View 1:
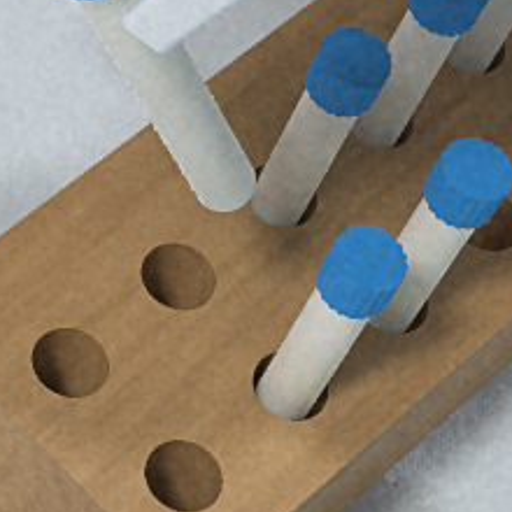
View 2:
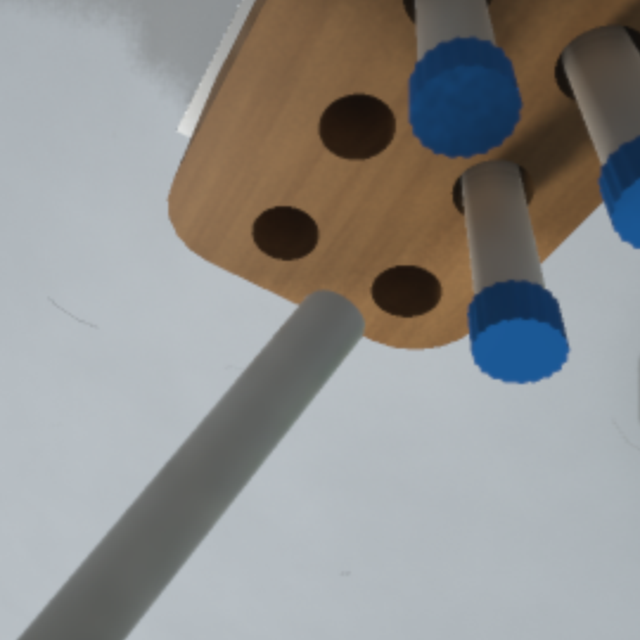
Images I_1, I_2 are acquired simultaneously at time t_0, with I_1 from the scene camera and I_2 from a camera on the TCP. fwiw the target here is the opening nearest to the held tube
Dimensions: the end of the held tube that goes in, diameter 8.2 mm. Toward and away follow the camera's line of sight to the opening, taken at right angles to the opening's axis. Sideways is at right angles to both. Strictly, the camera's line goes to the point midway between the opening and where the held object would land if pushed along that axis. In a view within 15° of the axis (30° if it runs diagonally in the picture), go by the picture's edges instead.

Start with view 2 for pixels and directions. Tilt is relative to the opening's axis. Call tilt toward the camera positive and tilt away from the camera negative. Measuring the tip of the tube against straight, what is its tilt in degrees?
+15°
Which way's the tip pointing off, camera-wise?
Toward the camera.
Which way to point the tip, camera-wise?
Away from the camera.
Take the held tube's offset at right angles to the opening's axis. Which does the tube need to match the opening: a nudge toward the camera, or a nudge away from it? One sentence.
It needs a nudge toward the camera.
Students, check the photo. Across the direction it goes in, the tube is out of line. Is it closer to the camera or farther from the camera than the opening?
Farther
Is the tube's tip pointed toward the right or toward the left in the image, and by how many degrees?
Toward the right, 27°
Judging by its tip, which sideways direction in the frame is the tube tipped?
Right
